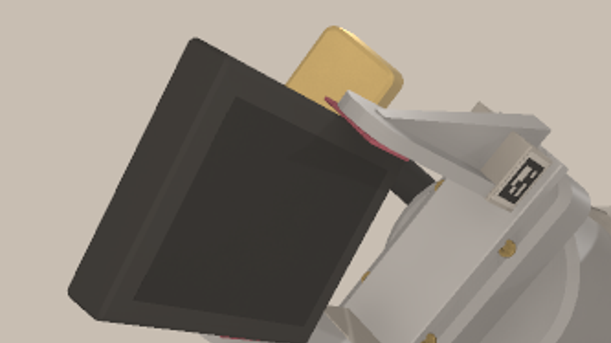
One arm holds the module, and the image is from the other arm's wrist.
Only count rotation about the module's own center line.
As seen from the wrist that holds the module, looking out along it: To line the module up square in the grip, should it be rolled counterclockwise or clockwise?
Counterclockwise
